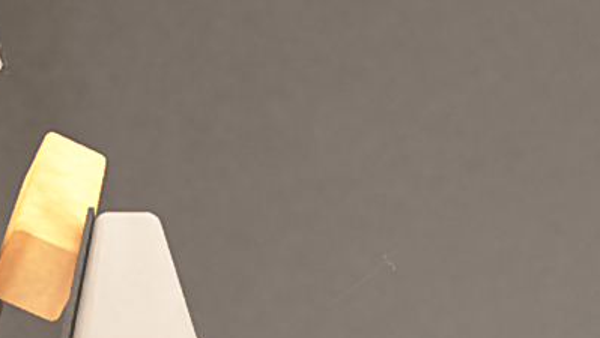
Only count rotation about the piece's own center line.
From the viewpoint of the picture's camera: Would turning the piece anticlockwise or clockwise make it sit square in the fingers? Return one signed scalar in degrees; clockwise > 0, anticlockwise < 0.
-27
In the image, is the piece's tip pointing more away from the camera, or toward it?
away
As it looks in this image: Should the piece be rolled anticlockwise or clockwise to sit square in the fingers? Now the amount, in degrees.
anticlockwise, 27°
